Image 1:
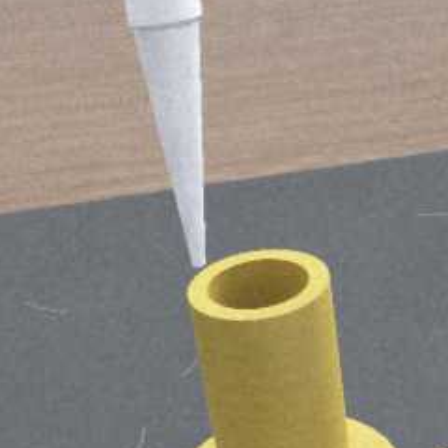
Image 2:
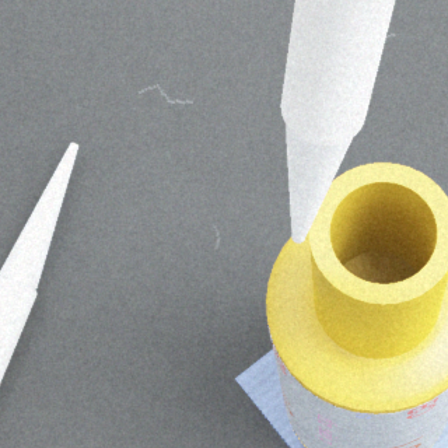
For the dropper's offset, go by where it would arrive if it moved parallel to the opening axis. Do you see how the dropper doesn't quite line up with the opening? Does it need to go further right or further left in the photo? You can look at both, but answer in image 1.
It needs to go further right.
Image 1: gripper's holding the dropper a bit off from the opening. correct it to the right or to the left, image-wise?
to the right
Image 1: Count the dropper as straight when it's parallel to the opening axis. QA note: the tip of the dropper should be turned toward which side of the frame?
Right
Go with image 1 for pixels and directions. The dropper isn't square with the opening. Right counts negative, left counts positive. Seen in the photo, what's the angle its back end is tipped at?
-2°
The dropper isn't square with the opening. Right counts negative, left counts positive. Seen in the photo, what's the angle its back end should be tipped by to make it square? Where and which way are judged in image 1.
2°
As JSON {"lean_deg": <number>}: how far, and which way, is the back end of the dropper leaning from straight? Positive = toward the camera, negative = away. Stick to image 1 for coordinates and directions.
{"lean_deg": -9}
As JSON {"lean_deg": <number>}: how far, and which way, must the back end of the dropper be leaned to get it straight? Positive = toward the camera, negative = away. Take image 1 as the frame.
{"lean_deg": 9}
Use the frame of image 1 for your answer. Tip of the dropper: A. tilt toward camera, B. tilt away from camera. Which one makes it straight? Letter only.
B
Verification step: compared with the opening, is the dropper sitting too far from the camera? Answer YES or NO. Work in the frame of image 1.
NO
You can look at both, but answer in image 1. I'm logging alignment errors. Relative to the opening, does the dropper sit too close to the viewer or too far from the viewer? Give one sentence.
It sits too close to the viewer.
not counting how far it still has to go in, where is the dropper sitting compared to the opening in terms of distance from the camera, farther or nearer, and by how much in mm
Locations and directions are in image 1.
nearer, 11 mm
